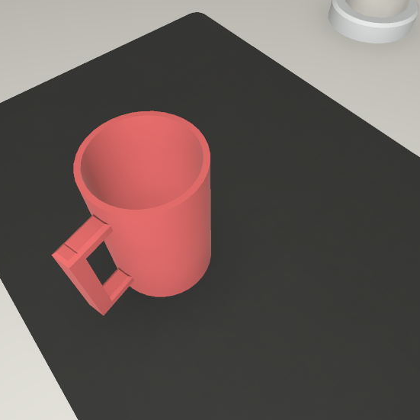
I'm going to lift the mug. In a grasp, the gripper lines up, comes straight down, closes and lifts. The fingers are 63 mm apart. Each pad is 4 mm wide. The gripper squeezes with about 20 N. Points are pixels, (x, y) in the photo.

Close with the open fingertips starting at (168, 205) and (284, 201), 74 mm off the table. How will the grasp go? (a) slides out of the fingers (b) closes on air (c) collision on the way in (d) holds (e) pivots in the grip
d
